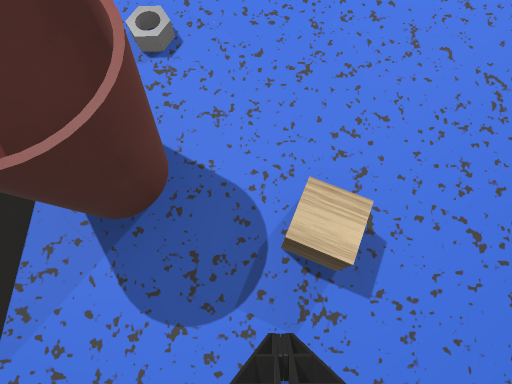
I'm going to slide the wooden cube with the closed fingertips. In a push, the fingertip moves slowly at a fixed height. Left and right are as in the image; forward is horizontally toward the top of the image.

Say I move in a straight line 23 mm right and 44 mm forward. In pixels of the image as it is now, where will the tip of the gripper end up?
[324, 249]

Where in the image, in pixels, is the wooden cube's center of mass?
[323, 226]

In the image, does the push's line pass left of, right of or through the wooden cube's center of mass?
Right of it

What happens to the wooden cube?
It slides, and turns counterclockwise by about 20° (seen from above).
